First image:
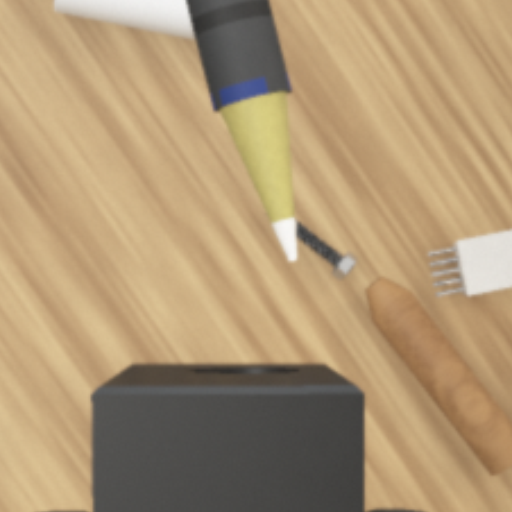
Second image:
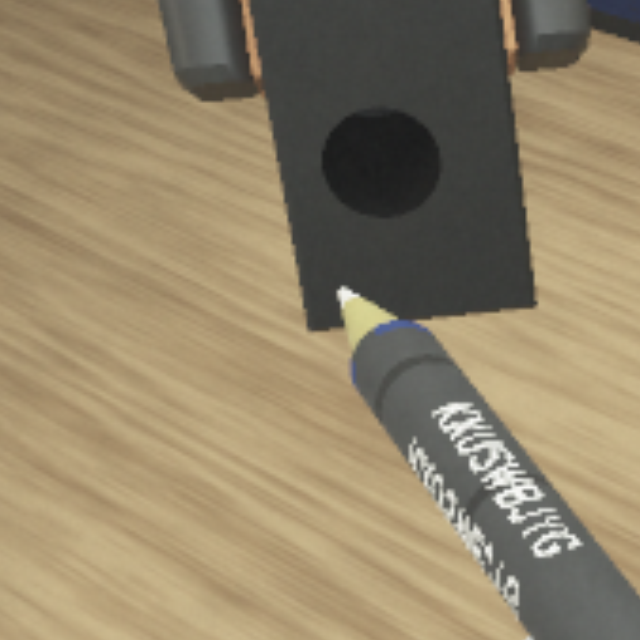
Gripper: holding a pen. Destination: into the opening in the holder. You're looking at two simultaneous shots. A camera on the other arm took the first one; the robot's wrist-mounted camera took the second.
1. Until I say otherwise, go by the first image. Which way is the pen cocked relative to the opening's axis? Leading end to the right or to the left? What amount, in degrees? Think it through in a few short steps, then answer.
Leading end at (293, 260)
20 mm back along its center line: (241, 56)
If it were straight, that would be at (292, 50)
The difference has a component of 51.4 px to the left
At about 10.47 px/mm, that's 51.4 / 10.47 = 4.9 mm
Its back end leans asin(4.9 / 20) = 14° that way, so its leading end points to the right
Final answer: 14° right
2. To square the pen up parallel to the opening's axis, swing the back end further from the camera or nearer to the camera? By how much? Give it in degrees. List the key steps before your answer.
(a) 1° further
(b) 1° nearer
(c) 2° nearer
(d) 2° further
If it were straight, the pen would be seen about 91° from end-on
It's seen about 89° from end-on
Its back end leans 91 - 89 = 2° nearer to the camera, so its leading end points further from the camera
Final answer: d
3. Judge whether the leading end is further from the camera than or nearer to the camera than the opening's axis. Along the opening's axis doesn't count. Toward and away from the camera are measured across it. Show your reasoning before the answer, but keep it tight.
The first image: leading end at (293, 260), opening at (244, 370)
The second image: leading end at (342, 292), opening at (381, 163)
Let g be the gap along the axis, d the offset away from the first image's camera, and s the offset to the right in the first image
s ≈ 4.6 mm
In the first image it looks 10.6 mm out along the axis: 1.0 g + 0.05 d = 10.6
In the second image it looks 10.5 mm out along the axis: 0.39 g + 0.92 d = 10.5
Solving: g = 10.2 mm, d = 7.1 mm
Final answer: Further
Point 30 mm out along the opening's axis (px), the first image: (243, 41)
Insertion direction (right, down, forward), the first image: [0.00, 1.00, 0.08]
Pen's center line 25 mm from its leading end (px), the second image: (431, 411)
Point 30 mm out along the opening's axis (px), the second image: (400, 315)
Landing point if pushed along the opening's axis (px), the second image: (338, 241)
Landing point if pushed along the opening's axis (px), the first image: (293, 366)
